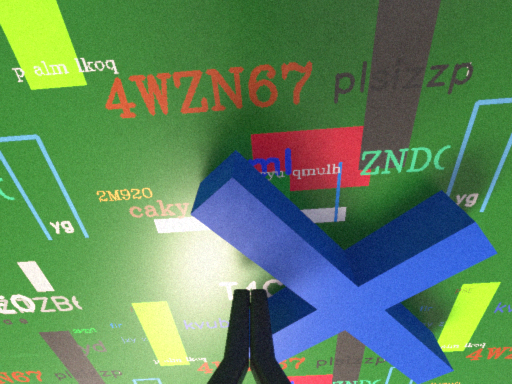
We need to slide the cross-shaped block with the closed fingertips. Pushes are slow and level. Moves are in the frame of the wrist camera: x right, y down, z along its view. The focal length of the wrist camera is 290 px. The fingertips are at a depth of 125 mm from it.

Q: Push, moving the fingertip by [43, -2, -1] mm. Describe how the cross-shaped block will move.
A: It slides along with almost no turn.

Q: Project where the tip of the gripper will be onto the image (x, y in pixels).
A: [349, 292]

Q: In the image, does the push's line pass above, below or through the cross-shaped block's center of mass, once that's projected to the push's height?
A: Through it
